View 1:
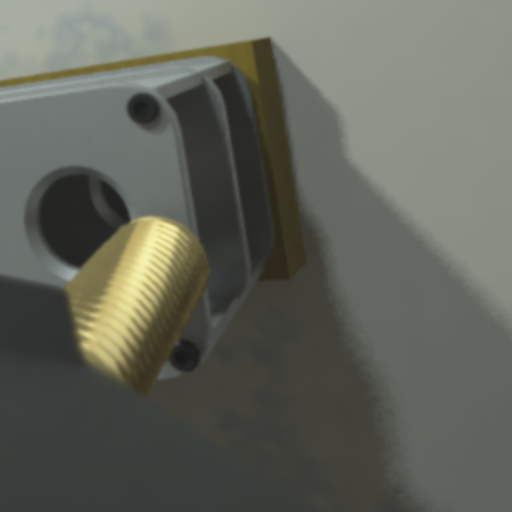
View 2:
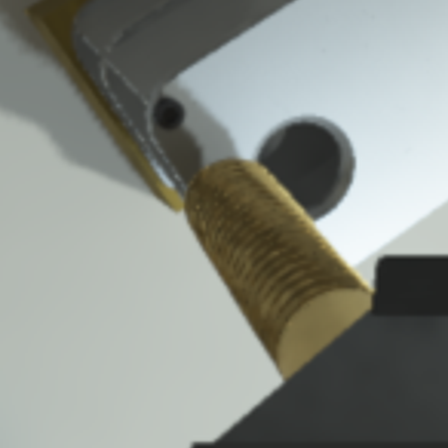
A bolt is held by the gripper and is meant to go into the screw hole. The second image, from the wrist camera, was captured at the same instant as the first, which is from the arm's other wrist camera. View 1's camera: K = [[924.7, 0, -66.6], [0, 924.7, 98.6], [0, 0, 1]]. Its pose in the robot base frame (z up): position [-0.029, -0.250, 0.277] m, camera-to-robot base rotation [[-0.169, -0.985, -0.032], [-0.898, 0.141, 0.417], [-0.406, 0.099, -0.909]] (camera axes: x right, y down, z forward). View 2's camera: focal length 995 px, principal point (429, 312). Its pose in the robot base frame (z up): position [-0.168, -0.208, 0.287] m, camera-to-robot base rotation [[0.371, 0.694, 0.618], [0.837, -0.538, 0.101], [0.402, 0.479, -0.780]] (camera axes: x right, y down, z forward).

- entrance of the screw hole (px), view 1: (79, 225)
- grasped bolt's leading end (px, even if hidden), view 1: (158, 264)
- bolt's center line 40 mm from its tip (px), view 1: (101, 340)
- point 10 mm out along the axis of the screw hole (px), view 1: (61, 236)
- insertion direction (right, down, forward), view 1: [0.49, -0.11, 0.87]
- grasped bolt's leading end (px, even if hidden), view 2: (230, 202)
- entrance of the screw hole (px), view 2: (303, 171)
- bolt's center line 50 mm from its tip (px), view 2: (309, 308)
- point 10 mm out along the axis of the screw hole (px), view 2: (321, 186)
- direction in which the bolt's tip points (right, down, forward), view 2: [-0.42, -0.44, 0.79]
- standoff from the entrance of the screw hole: 6.9 mm
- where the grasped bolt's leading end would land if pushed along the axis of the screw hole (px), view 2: (219, 190)
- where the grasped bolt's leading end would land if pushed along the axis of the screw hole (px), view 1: (167, 255)
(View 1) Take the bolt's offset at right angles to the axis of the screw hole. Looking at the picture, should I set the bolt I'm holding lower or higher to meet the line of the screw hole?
higher
